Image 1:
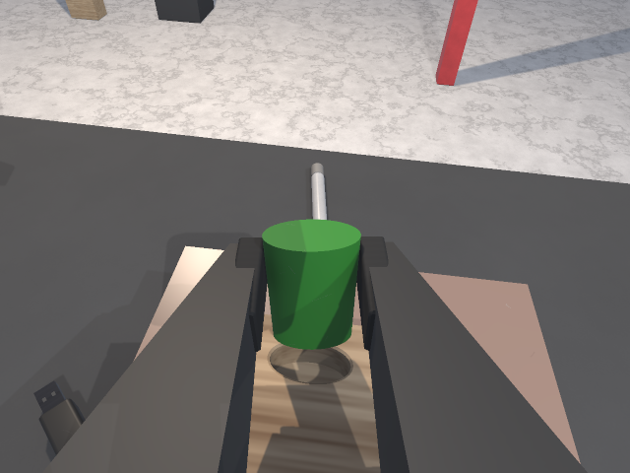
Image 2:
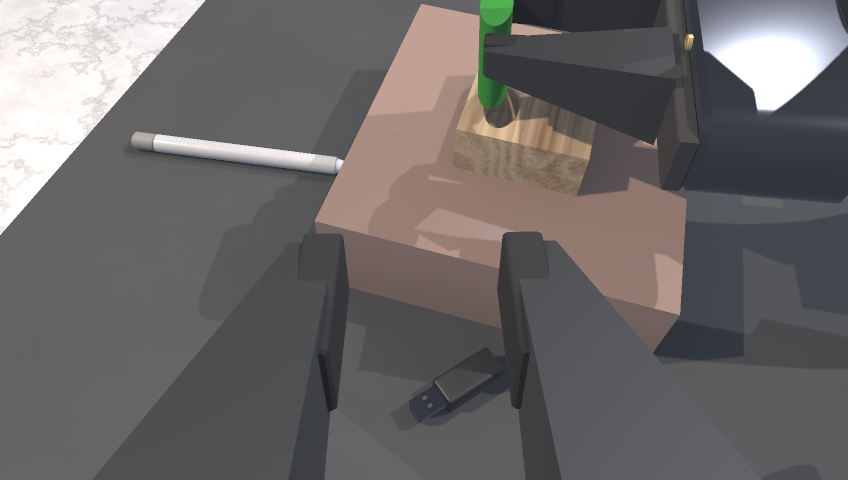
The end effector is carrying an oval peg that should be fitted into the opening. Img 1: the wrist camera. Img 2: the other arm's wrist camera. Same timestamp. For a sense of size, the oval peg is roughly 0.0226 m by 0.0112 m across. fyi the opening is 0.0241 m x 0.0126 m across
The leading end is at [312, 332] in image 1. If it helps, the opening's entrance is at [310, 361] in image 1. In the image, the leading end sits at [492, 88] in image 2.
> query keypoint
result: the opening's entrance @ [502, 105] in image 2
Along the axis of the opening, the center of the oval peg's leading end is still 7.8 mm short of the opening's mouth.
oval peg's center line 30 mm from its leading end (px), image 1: [311, 258]
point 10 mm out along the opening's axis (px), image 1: [311, 343]
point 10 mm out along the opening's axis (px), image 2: [505, 86]
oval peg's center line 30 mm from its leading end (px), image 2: [495, 23]
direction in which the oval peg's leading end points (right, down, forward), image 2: [0.04, 0.57, 0.82]
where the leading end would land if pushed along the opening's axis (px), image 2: [490, 103]
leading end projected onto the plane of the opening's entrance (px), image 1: [311, 346]

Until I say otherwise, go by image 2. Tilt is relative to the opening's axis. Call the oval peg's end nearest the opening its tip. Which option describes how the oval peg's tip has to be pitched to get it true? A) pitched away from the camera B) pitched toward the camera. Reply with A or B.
B

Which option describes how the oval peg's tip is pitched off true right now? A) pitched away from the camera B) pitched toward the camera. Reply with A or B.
A

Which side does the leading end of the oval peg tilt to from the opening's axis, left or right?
right

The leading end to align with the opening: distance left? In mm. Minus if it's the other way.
-4.8

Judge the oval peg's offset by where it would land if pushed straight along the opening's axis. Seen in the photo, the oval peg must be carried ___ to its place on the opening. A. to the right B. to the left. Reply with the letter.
A

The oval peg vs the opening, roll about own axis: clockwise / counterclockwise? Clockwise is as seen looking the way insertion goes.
counterclockwise

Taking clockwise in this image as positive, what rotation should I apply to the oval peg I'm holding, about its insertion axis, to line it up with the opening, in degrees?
+7.3°

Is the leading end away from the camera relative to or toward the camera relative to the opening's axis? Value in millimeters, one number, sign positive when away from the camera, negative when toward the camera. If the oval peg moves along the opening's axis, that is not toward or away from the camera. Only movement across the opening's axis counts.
0.3

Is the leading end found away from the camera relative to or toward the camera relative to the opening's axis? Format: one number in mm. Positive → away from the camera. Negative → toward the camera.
0.3

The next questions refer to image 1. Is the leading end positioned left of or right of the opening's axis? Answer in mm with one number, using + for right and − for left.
0.2

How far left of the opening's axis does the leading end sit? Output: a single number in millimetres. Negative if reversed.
-0.2

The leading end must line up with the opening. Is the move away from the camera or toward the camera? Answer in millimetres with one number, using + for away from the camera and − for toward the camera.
-4.8

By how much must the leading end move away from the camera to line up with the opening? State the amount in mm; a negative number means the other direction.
-4.8

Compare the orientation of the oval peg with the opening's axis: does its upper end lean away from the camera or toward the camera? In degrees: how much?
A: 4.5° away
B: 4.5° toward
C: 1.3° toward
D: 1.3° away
A

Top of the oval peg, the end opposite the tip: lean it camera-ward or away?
Camera-ward
